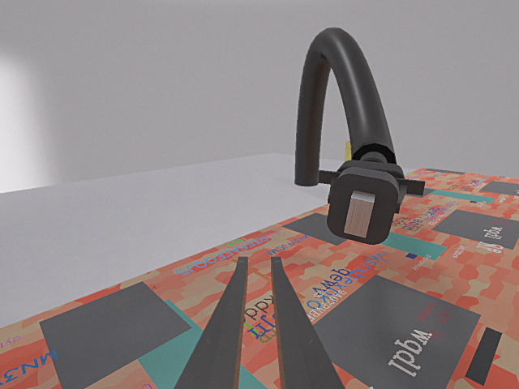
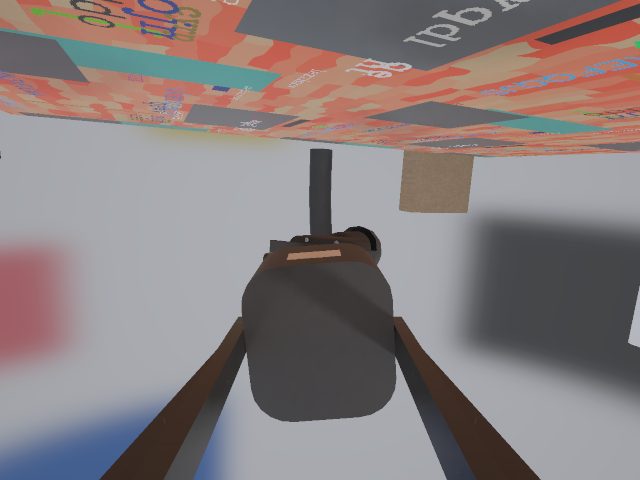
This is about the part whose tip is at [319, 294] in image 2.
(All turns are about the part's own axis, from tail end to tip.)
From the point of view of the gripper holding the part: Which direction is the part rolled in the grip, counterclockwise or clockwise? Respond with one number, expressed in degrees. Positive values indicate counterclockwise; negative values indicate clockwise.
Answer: 4.5
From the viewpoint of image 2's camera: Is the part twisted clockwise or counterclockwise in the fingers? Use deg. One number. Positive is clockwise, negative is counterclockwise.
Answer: -4.5
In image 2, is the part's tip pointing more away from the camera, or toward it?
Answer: Away
